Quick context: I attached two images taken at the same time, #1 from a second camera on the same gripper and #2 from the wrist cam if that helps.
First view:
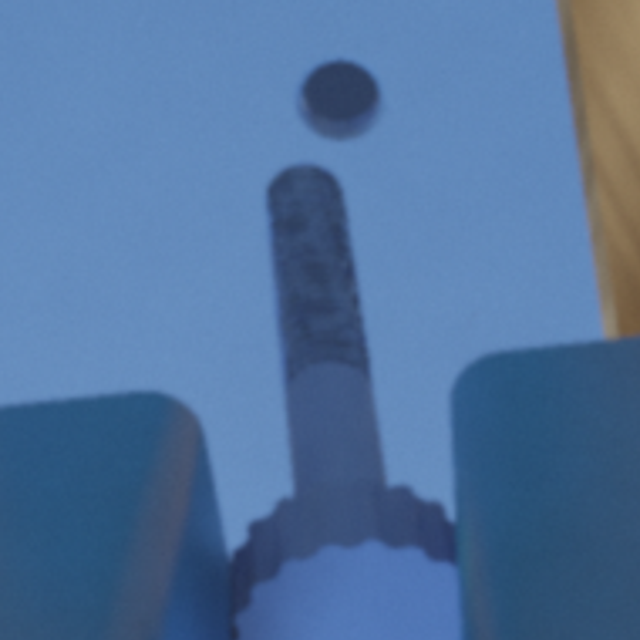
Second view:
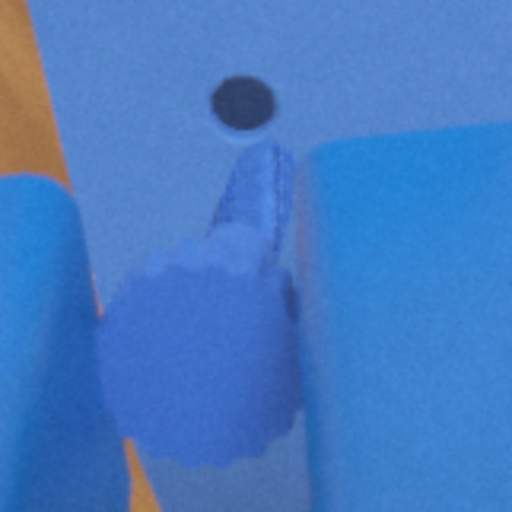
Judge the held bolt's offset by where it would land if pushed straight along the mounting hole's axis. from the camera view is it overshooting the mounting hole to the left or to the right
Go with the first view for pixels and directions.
to the left
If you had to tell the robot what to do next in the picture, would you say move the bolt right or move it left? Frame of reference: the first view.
I'd say move it right.
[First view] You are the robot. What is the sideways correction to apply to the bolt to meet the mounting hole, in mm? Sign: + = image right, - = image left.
+2.1 mm
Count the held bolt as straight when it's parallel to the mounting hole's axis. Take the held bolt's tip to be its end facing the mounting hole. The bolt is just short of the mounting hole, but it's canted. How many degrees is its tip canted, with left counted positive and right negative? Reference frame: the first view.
+3°
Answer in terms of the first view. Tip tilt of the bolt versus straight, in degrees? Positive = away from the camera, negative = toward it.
-6°
